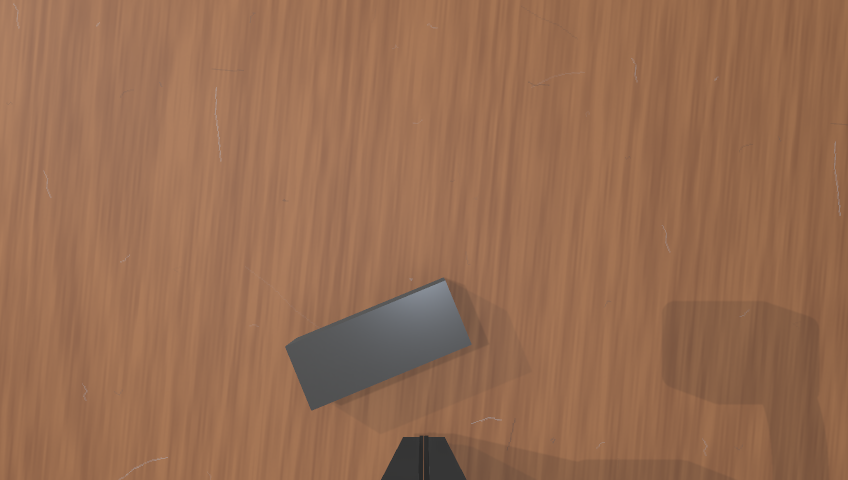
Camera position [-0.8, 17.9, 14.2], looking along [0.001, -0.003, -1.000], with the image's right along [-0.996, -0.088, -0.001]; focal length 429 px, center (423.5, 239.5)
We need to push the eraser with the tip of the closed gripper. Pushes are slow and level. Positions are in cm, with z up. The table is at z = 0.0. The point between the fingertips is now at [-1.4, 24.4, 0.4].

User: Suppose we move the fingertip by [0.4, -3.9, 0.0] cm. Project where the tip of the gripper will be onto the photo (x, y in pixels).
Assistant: [422, 321]

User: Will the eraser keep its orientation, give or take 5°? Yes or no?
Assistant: No

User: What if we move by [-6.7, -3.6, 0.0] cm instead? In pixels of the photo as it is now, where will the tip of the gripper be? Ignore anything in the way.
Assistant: [640, 350]
